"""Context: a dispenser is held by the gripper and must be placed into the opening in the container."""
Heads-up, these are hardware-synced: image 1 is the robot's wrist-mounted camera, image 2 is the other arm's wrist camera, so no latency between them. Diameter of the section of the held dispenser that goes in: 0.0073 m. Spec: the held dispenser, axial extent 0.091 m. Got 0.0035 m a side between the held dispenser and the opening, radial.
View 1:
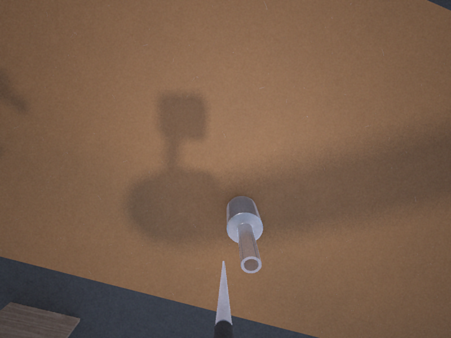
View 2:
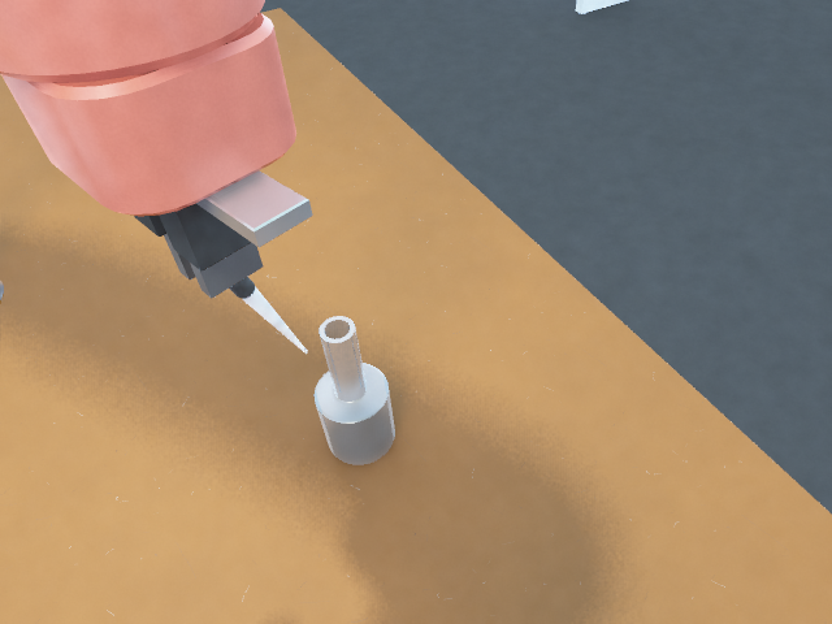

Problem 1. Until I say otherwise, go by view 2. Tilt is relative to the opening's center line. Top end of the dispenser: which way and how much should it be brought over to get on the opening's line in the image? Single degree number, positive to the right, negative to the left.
15.5°
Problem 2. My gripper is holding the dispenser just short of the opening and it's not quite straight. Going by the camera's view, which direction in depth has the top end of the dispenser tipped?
Toward the camera
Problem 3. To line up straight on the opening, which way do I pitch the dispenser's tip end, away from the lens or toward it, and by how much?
Toward the lens, 8.0°
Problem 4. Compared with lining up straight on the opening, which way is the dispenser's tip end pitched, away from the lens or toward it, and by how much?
Away from the lens, 8.0°
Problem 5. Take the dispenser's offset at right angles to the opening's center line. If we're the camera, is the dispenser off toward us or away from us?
toward us
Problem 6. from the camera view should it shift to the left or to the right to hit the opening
to the right
